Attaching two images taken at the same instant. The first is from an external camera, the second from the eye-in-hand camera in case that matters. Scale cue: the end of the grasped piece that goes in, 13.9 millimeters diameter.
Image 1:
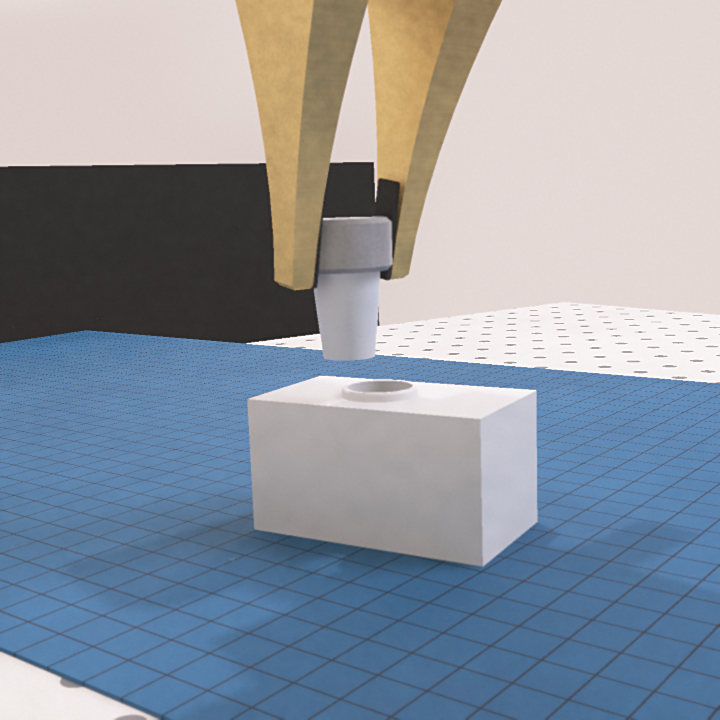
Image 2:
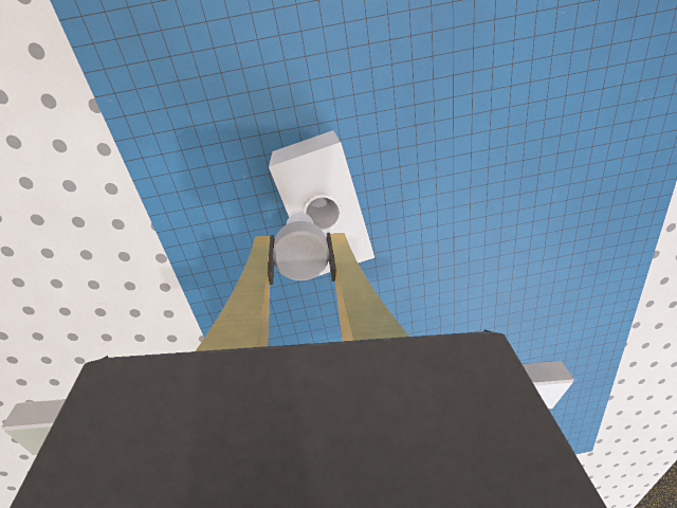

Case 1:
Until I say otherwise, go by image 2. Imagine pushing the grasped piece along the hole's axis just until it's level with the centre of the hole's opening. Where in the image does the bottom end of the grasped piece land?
(299, 217)

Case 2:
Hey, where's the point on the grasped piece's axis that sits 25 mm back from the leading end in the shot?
(301, 252)

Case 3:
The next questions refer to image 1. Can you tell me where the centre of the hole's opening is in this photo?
(379, 386)

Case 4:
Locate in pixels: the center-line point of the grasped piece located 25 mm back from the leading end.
(345, 238)

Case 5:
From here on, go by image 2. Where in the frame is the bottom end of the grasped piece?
(299, 224)

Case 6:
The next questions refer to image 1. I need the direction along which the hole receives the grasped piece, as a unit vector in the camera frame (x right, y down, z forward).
[0.04, 0.99, 0.16]

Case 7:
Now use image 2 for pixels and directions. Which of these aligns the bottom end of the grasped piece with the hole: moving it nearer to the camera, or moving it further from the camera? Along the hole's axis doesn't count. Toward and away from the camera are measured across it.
Nearer

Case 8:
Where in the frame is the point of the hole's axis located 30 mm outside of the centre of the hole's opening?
(328, 243)

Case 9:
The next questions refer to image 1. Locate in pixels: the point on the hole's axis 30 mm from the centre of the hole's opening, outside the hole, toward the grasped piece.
(375, 250)

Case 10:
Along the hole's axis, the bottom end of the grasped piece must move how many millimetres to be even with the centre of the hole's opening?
8.2 mm

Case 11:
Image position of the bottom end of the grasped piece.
(349, 356)

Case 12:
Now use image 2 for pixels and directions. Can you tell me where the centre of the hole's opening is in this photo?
(322, 213)

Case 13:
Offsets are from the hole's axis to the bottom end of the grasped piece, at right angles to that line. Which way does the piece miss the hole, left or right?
left

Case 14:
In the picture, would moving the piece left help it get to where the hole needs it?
No

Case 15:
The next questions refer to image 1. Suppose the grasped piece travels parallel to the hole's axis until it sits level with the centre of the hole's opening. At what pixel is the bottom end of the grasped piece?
(350, 394)

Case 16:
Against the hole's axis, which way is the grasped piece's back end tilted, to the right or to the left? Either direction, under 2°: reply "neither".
neither
